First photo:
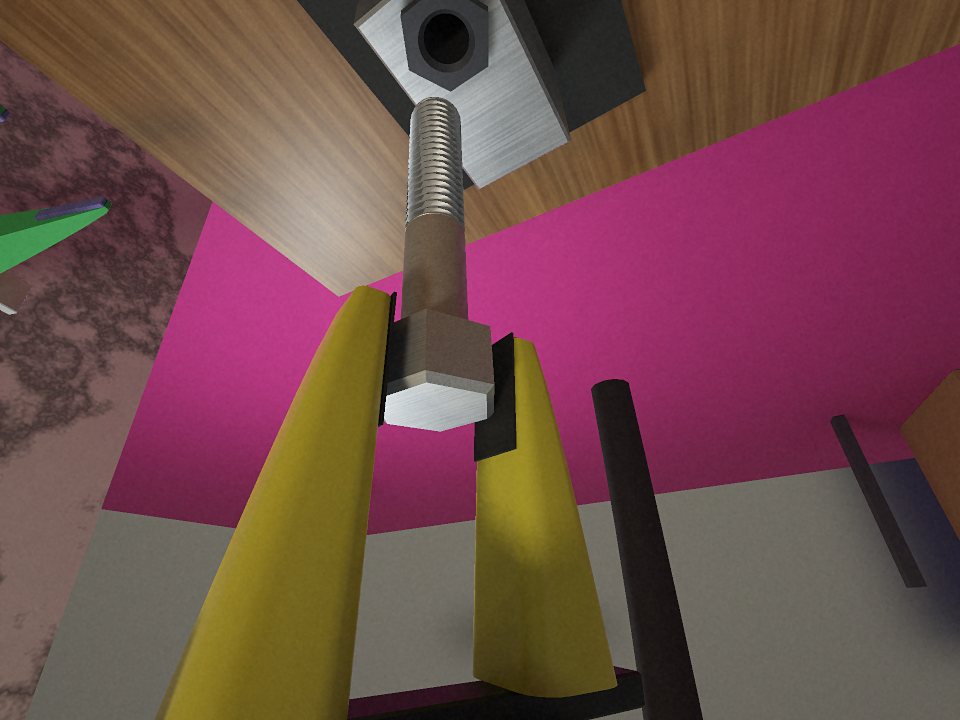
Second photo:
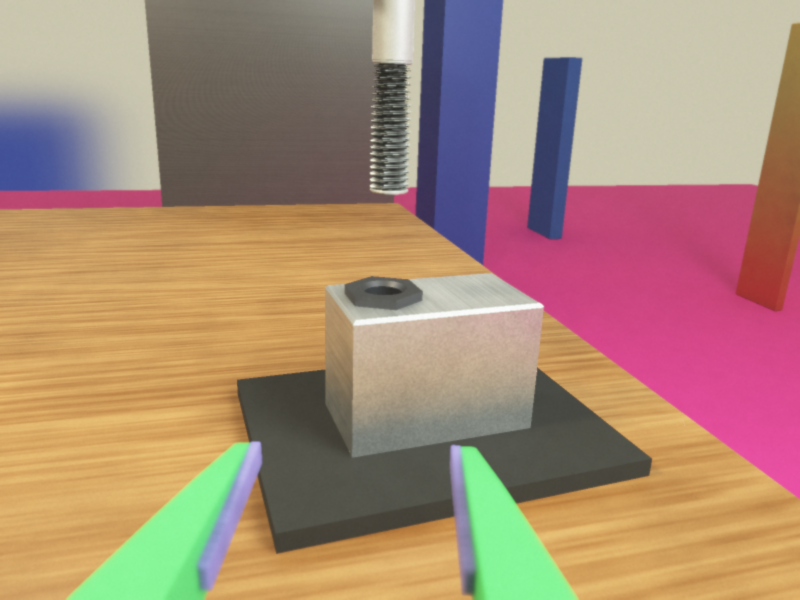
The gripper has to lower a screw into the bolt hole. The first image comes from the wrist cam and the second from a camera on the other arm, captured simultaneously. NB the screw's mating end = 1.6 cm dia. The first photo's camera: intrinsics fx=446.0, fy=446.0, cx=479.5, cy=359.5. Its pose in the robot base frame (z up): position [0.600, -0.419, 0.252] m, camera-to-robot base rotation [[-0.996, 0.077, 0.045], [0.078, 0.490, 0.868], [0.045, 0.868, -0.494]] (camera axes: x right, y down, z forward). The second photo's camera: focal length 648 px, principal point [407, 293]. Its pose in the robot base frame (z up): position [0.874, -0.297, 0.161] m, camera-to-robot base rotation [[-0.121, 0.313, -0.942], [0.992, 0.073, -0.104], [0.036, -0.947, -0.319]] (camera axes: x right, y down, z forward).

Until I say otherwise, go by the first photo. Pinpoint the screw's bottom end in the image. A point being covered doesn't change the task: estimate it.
[436, 120]
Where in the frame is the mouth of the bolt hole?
[446, 42]
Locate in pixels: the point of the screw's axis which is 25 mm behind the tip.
[435, 172]
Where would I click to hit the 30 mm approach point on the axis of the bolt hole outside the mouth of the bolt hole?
[447, 90]
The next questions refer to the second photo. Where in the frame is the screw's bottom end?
[388, 191]
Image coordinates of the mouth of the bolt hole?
[383, 287]
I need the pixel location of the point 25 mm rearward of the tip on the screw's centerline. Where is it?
[390, 127]
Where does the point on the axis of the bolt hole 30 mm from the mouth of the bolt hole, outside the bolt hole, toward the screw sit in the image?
[385, 219]
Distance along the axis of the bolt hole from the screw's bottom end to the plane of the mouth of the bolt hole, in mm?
42.5 mm
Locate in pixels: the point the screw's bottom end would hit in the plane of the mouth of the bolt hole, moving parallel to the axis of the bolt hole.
[386, 290]
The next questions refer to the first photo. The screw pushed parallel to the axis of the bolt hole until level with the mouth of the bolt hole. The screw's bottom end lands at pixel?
[436, 49]
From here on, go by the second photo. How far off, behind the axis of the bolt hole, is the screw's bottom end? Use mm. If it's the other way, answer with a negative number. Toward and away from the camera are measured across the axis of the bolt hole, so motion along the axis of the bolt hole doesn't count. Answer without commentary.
-4.2
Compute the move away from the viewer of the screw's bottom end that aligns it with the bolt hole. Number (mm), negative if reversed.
4.2
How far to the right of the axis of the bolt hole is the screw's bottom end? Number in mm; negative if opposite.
1.3
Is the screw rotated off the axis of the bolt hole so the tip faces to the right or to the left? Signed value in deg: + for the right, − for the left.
0.0
